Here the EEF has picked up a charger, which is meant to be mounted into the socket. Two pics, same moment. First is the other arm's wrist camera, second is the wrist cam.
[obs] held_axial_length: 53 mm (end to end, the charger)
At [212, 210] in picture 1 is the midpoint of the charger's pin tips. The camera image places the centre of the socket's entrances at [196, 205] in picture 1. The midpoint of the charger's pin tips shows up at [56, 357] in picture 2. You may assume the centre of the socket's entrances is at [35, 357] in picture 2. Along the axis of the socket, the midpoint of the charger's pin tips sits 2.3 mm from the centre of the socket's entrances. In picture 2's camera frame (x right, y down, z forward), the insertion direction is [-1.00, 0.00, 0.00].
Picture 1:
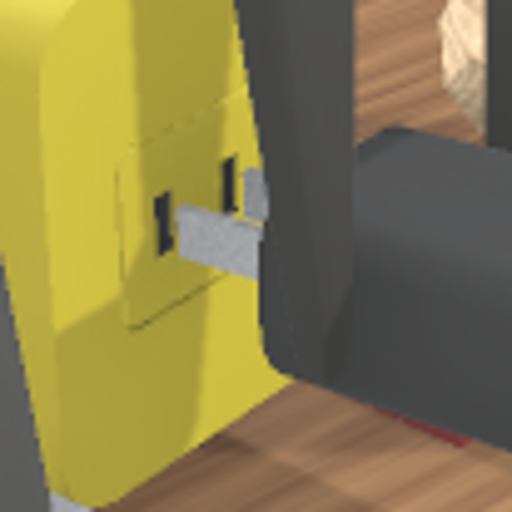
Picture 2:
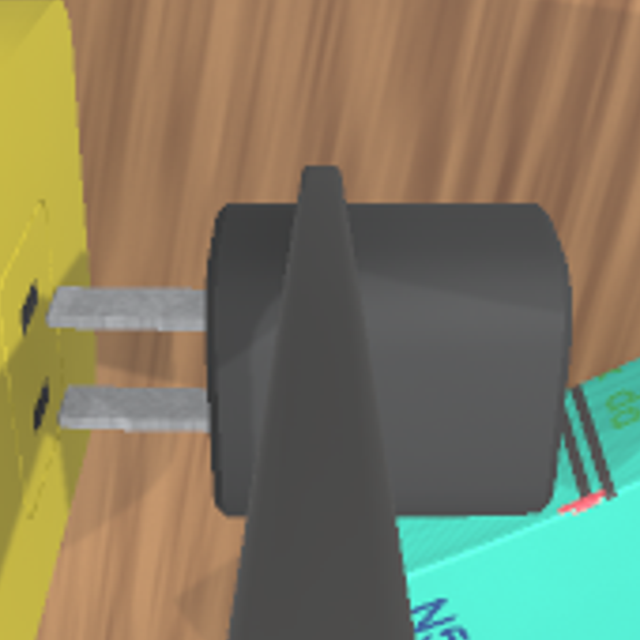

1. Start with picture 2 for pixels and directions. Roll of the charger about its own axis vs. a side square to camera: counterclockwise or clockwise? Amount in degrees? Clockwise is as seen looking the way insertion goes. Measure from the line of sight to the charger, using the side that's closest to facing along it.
Counterclockwise, 32 degrees
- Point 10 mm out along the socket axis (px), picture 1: [265, 224]
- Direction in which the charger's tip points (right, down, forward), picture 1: [-0.73, -0.22, 0.65]
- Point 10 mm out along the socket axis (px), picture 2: [126, 360]
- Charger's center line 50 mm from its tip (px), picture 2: [521, 359]
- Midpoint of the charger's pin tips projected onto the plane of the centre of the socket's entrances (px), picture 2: [35, 356]
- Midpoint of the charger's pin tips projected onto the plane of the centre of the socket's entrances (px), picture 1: [197, 206]
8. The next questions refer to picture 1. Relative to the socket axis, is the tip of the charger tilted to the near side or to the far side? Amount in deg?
0 degrees
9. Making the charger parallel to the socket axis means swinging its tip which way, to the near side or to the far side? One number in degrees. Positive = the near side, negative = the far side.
0
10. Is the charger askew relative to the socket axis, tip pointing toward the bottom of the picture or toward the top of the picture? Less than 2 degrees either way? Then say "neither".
neither
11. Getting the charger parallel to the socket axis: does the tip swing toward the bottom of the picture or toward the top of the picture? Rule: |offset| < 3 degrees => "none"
none
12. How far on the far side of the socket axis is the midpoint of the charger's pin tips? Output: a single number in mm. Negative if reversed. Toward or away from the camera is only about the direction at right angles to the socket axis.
0.1
